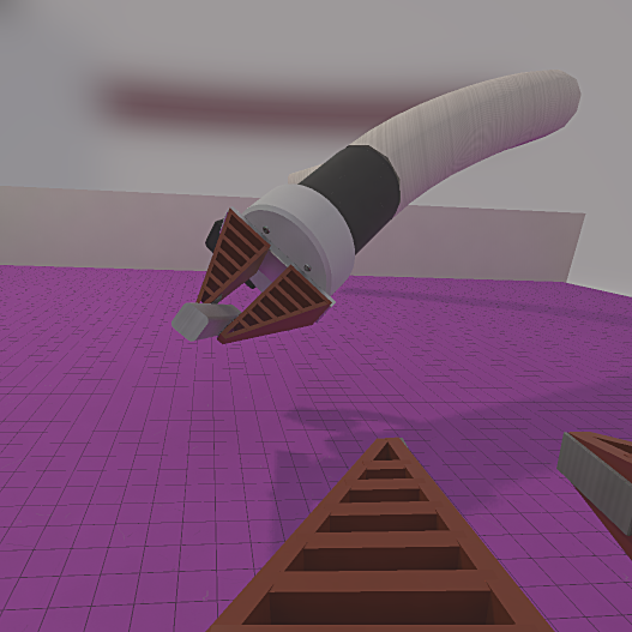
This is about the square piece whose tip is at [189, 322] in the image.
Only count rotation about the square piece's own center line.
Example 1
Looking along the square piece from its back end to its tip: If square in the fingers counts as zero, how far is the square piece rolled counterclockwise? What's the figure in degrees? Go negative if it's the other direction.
-4
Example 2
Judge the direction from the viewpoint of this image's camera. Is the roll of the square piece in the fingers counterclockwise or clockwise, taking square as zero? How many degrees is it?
4° counterclockwise
